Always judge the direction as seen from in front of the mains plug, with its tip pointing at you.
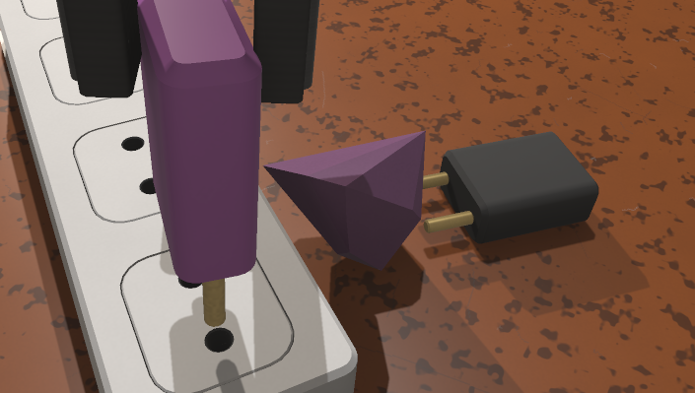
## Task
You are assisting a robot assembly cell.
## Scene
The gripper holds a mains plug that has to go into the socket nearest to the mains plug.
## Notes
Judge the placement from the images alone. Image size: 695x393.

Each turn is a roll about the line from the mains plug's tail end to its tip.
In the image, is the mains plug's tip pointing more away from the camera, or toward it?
Away
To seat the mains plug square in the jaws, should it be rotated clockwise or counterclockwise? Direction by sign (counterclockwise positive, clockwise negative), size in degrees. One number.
15
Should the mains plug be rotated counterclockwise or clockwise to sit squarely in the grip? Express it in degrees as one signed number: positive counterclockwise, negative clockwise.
15
